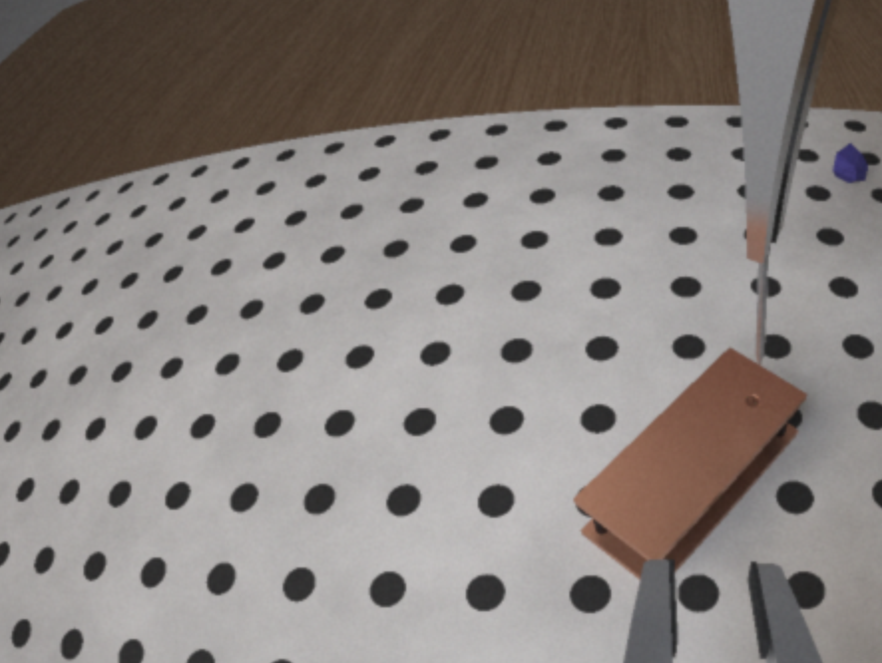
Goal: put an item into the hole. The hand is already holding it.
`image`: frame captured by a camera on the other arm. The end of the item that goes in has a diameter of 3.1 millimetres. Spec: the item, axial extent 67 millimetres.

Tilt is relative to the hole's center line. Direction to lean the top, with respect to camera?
Toward the camera.

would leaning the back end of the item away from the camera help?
no

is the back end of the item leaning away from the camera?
yes

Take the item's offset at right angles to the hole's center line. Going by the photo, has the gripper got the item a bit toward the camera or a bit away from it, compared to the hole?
A bit away from the camera, 1.8 mm.

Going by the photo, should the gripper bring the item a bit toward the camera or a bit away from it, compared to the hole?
A bit toward the camera, 1.8 mm.

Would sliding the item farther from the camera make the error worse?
Yes

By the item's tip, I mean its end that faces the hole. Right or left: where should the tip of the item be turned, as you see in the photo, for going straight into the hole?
left

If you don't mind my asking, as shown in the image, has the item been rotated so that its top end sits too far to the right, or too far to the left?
Its top end sits 4° too far to the left.

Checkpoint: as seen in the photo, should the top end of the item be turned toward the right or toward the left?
right
